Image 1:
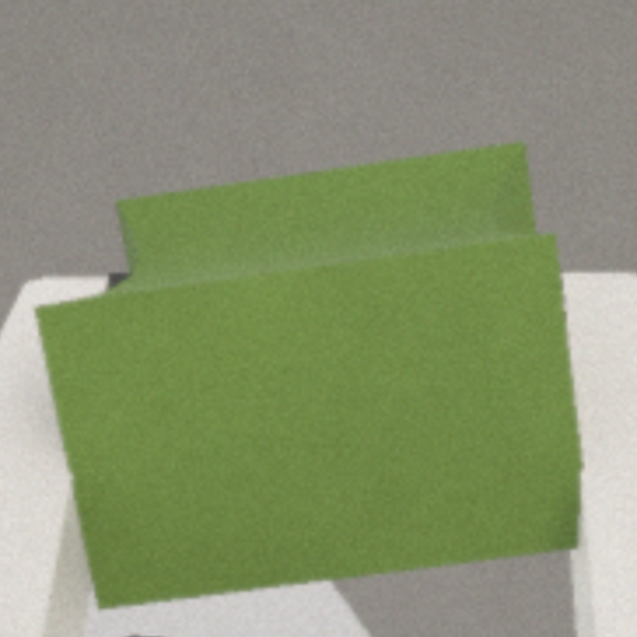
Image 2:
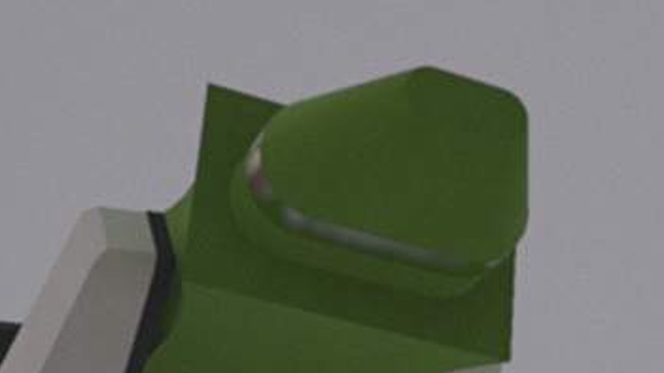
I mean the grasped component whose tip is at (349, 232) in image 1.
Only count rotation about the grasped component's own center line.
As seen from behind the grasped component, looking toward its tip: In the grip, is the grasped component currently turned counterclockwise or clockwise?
counterclockwise
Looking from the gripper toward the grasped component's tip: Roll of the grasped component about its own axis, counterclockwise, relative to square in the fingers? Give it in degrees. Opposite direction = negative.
7.7
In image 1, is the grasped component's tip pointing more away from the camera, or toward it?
away
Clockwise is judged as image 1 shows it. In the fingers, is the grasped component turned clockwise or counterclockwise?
counterclockwise
